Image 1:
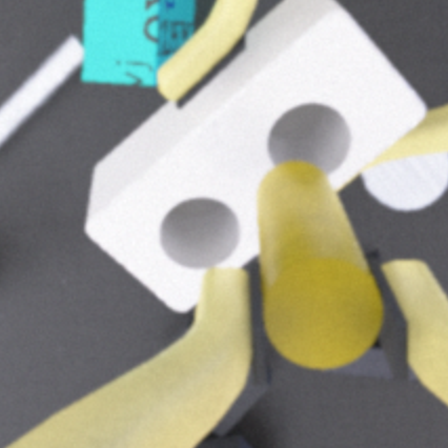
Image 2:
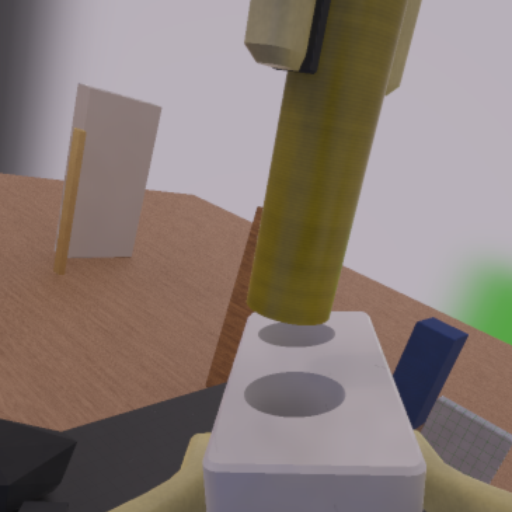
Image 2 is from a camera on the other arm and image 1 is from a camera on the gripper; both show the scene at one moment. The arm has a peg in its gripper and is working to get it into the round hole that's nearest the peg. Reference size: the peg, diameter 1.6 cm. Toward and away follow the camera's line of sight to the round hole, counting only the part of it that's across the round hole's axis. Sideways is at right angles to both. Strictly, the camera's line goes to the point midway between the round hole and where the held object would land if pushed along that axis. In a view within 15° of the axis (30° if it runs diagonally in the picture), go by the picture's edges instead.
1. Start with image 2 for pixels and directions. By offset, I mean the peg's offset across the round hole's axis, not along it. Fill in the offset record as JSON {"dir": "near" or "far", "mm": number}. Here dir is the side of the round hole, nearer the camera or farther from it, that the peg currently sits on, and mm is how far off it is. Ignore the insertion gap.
{"dir": "far", "mm": 8}
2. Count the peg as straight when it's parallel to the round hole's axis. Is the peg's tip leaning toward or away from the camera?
It's leaning away from the camera.
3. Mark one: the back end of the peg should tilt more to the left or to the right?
left
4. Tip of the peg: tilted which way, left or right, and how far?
12.1° to the left
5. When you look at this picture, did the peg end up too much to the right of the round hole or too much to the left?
left
